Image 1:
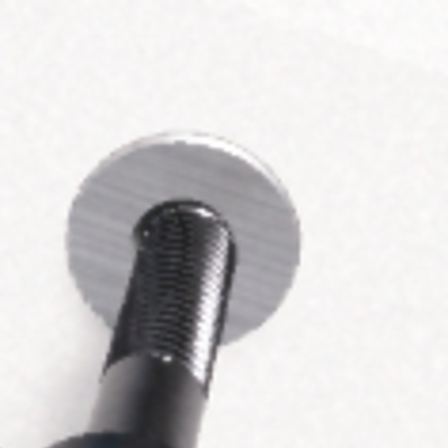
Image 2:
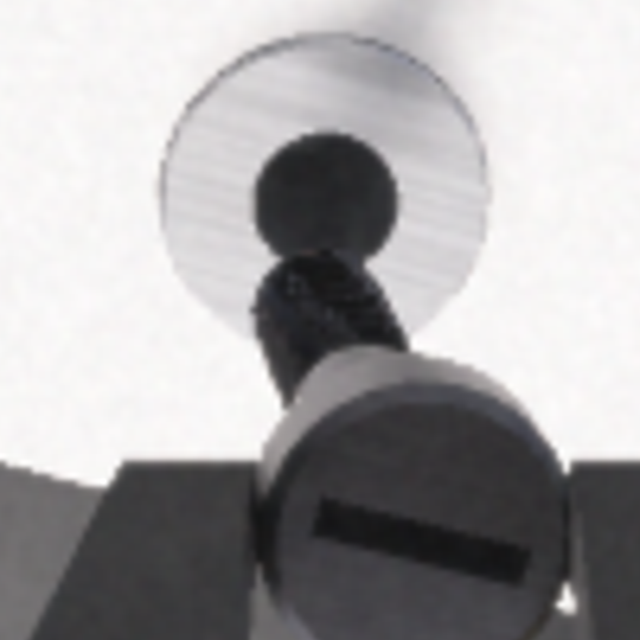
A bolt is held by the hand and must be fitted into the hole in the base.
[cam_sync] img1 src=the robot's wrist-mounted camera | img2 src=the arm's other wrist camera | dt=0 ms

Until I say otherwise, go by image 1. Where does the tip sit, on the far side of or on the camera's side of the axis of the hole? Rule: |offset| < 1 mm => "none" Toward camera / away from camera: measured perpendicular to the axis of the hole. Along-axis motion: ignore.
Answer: Camera's side
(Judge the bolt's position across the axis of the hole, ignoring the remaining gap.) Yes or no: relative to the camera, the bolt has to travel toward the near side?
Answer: No
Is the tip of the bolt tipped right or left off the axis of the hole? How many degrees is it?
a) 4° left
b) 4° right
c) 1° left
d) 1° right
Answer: b
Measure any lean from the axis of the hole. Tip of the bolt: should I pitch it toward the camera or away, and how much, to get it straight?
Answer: Away, 4°
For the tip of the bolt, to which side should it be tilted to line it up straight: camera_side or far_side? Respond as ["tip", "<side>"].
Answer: ["tip", "far_side"]
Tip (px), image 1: (189, 248)
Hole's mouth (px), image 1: (182, 247)
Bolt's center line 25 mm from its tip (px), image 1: (149, 408)
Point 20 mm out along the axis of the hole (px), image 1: (170, 350)
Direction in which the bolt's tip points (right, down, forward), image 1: [0.13, -0.41, 0.90]
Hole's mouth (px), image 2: (325, 203)
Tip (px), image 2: (317, 310)
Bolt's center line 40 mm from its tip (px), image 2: (403, 502)
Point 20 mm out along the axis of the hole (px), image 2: (338, 302)
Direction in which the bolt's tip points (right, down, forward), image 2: [-0.13, -0.30, 0.95]
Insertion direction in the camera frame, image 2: [-0.06, -0.36, 0.93]
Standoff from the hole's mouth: 9.1 mm
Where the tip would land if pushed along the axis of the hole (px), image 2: (312, 265)
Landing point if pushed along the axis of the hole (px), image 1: (194, 206)
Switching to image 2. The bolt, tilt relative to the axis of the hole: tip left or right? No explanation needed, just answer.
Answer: Left
